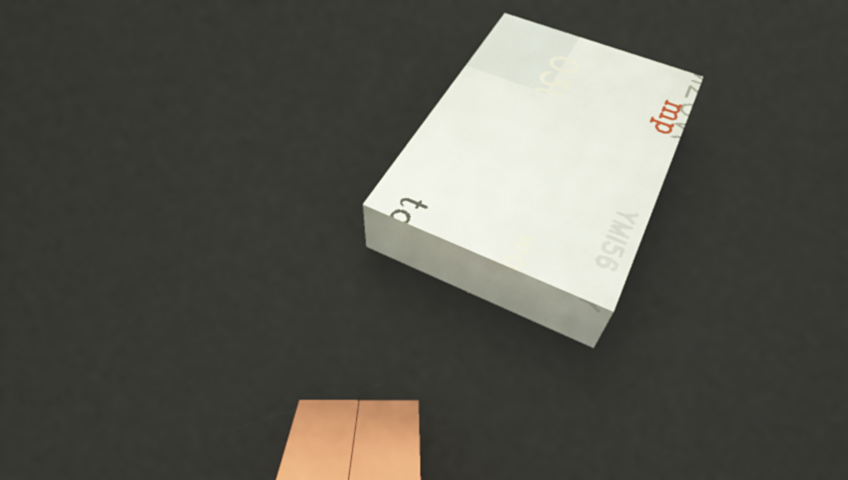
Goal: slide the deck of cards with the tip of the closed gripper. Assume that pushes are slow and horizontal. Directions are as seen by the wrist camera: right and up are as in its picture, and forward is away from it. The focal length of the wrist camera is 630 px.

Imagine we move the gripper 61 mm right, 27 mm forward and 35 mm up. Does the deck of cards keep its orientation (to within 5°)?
No

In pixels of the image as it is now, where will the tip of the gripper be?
(604, 256)

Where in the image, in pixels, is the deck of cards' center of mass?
(543, 157)

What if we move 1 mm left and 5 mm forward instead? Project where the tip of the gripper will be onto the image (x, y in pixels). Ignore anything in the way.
(358, 410)

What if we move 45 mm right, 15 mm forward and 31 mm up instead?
(551, 274)

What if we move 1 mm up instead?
(359, 414)

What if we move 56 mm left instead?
(105, 416)
